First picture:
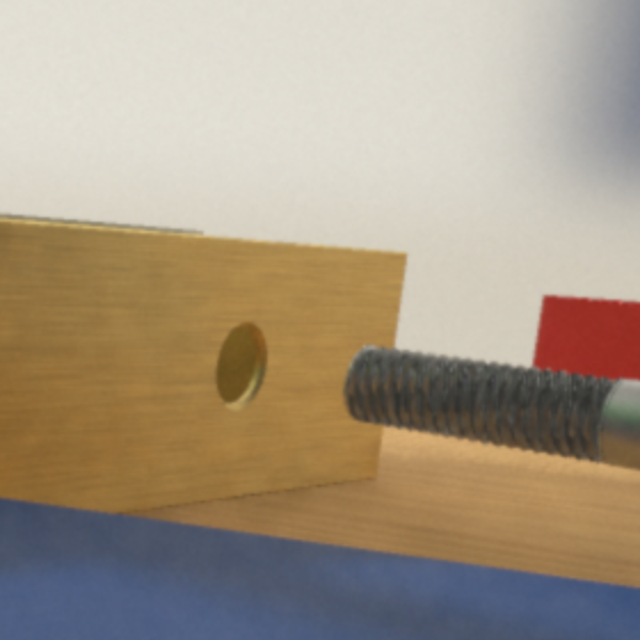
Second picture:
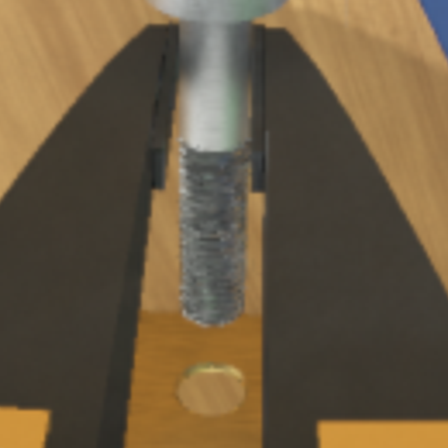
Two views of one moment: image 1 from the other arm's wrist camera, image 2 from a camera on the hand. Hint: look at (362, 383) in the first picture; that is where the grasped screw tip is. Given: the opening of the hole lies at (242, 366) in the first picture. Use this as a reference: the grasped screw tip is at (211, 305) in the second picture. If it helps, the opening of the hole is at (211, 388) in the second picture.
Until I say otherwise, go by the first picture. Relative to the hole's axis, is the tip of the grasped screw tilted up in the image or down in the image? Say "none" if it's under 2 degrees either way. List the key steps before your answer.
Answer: Tip at (362, 383)
30 mm back along its center line: (559, 413)
If it were straight, that would be at (559, 413)
The difference has a component of 0.1 px up in the image
At about 7.34 px/mm, that's 0.1 / 7.34 = 0.0 mm
Its back end leans asin(0.0 / 30) = 0° that way
Answer: none
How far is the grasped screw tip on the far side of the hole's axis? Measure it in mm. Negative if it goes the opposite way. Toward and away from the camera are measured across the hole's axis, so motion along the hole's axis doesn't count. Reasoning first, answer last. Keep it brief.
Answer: The first picture: tip at (362, 383), hole at (242, 366)
The second picture: tip at (211, 305), hole at (211, 388)
Let g be the gap along the axis, d the offset away from the first picture's camera, and s the offset downward in the first picture
s ≈ -0.2 mm
In the first picture it looks 18.0 mm out along the axis: 0.84 g + 0.55 d = 18.0
In the second picture it looks 0.0 mm across the axis (right is positive): -0.99 d + 0.13 s = 0.0
Solving: g = 21.4 mm, d = 0.0 mm
Answer: 0.0
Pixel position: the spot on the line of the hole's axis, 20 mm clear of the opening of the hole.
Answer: (353, 383)
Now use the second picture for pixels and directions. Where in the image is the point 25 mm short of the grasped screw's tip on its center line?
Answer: (213, 194)
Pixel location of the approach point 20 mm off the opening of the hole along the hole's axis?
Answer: (211, 311)
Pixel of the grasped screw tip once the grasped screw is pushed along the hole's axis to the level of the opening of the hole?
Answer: (211, 389)
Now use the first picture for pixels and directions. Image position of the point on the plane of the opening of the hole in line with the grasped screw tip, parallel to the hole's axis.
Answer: (242, 364)
